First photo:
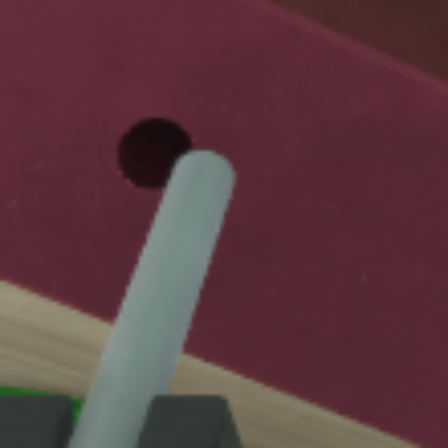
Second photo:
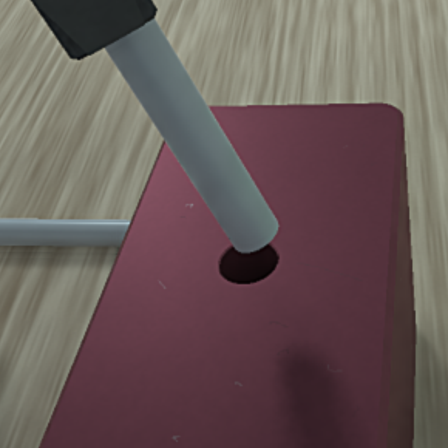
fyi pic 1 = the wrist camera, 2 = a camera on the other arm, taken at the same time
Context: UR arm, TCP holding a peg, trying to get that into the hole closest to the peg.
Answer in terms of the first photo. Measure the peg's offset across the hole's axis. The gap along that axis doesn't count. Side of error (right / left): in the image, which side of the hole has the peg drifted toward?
Right

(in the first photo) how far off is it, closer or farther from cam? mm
closer, 1.9 mm

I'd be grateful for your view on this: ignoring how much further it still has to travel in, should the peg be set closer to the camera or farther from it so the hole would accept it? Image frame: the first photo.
farther

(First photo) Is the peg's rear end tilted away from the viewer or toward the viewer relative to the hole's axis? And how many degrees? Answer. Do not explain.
Away, 17°

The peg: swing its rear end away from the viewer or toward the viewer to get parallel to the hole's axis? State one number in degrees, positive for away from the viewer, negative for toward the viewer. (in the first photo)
-17

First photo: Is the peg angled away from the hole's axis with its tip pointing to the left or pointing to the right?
Right

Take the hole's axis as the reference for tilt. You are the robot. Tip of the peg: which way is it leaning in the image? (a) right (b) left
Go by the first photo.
a
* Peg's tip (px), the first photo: [204, 176]
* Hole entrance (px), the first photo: [155, 155]
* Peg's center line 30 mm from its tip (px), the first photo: [121, 413]
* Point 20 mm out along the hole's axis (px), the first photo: [135, 232]
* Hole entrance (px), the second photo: [248, 260]
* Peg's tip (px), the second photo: [256, 234]
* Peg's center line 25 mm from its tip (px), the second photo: [147, 60]
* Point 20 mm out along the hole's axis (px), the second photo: [221, 135]
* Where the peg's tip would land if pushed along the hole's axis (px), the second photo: [266, 287]
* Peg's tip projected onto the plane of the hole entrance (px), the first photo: [209, 145]

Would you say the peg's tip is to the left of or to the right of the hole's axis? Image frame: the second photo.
Right
